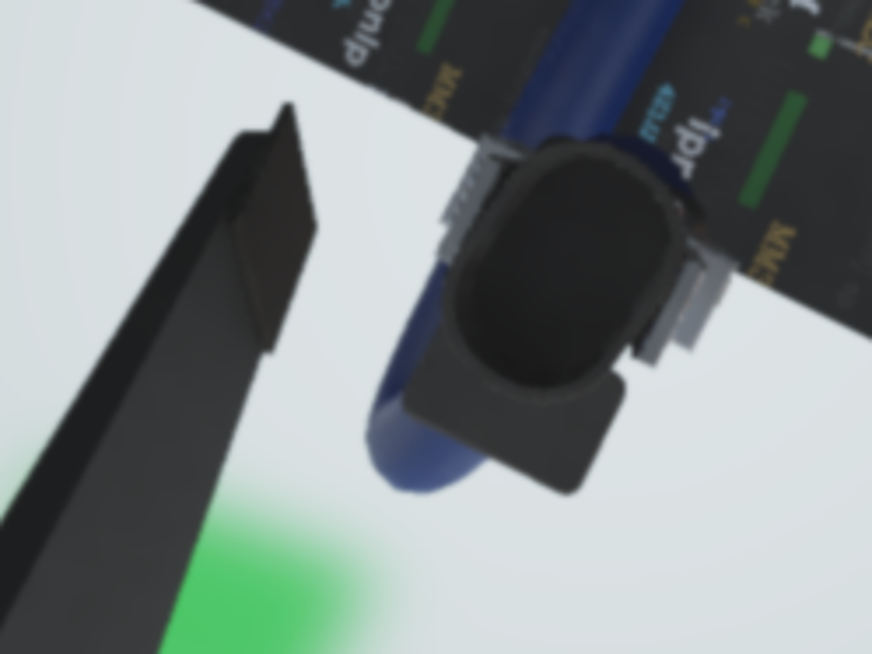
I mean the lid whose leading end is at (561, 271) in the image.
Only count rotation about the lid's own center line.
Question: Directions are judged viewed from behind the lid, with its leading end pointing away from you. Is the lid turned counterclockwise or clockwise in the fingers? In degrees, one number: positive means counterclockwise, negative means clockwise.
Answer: 8.0
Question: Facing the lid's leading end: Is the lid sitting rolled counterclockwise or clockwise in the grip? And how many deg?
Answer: Clockwise, 8.0 degrees
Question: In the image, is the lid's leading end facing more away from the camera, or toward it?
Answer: Toward
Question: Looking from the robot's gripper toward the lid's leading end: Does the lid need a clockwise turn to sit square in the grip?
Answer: Yes
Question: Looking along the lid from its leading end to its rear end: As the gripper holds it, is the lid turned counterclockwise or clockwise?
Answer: Clockwise
